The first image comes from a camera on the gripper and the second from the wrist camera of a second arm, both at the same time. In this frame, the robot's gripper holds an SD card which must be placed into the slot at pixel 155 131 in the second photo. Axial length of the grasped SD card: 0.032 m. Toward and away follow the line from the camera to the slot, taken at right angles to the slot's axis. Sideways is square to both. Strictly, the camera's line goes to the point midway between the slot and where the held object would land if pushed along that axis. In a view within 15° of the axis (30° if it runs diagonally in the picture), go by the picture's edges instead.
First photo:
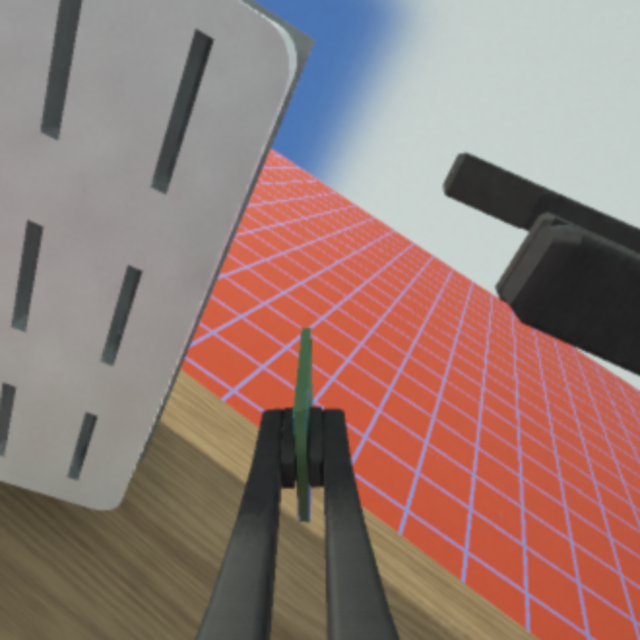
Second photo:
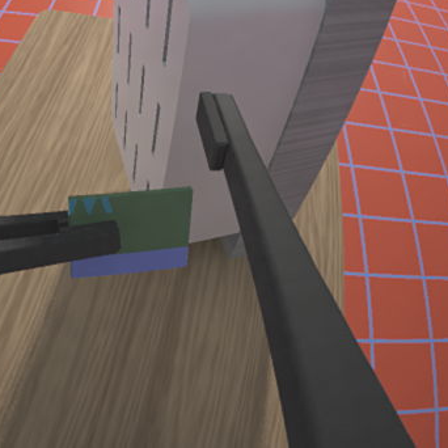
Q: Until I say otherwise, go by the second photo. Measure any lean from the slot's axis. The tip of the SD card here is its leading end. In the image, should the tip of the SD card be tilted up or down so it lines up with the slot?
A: up
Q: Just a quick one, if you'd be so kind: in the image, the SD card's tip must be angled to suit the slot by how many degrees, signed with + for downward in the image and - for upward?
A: -4°
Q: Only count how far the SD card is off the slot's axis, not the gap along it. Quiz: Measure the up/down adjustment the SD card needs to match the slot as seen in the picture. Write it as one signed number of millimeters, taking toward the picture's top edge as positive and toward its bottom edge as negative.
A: +30.0 mm
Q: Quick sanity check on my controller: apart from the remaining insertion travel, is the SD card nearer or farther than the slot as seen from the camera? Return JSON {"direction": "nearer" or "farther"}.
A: {"direction": "nearer"}
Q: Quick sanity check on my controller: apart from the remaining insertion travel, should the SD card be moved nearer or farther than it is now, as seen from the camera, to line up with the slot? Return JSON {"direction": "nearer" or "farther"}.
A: {"direction": "farther"}
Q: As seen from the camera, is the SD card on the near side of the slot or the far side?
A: near
